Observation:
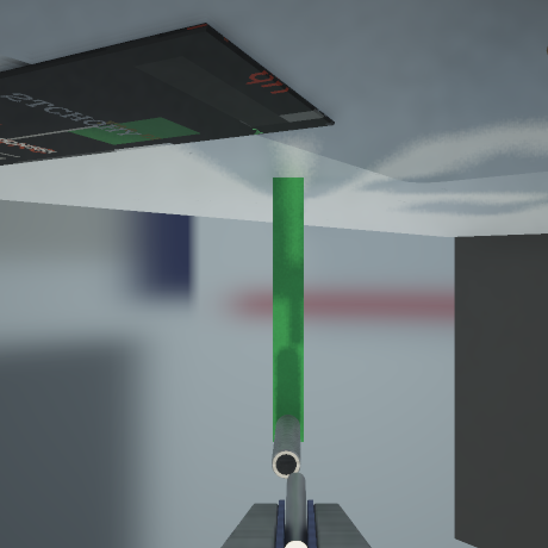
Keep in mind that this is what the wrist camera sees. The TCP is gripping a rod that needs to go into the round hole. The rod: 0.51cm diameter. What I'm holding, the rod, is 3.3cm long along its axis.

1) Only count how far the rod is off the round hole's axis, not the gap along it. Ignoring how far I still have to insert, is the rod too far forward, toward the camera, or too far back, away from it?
It's too far back.

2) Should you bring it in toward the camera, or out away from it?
In toward the camera

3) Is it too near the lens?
No

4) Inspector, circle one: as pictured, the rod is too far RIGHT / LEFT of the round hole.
Right

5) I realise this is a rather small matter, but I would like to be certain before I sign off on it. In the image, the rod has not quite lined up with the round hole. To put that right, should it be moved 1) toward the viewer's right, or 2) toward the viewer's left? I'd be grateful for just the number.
2
